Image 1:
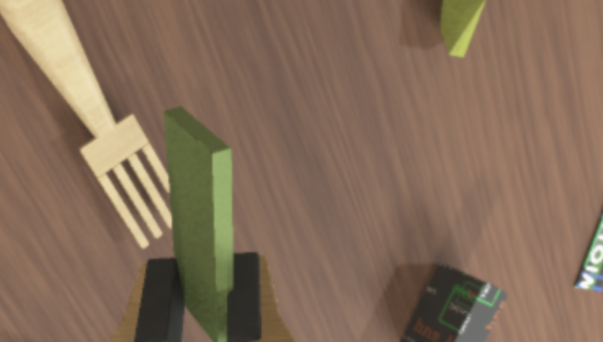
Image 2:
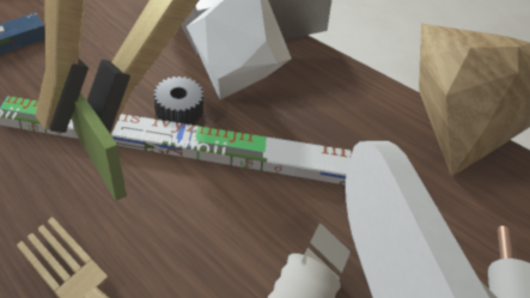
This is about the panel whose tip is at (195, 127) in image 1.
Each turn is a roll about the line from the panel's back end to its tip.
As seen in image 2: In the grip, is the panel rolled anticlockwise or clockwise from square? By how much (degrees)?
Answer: 31 degrees anticlockwise
